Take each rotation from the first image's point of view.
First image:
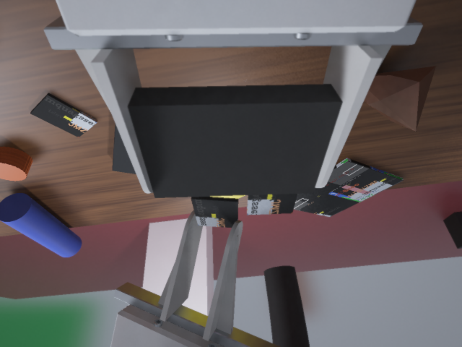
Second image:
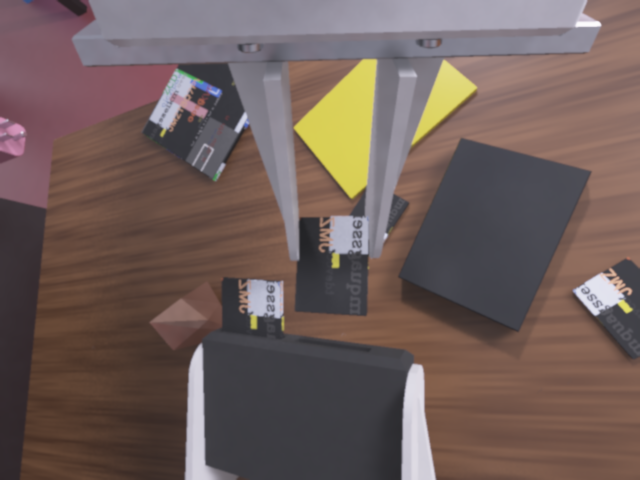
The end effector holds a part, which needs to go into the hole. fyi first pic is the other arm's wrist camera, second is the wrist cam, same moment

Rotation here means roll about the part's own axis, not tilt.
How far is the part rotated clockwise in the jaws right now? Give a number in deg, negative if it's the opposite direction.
-16
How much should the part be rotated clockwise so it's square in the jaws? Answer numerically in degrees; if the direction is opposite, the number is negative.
16
